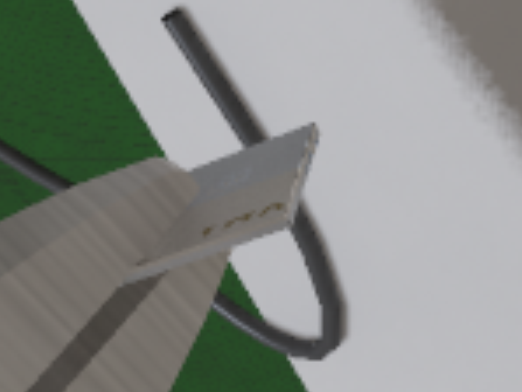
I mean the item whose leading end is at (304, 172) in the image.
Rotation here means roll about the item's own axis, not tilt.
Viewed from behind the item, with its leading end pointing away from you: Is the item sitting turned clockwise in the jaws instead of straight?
No
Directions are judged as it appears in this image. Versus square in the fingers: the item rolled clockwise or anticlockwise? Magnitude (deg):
Clockwise, 12°
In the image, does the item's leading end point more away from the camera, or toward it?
Toward
